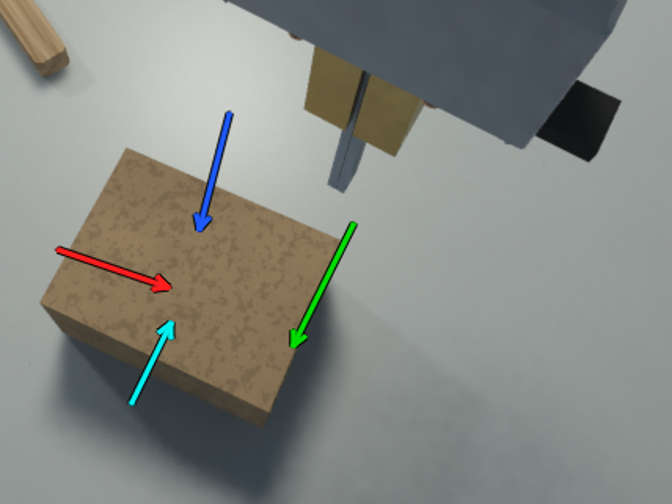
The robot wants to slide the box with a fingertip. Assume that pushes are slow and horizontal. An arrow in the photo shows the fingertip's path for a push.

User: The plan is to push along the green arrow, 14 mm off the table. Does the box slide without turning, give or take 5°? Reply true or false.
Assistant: false
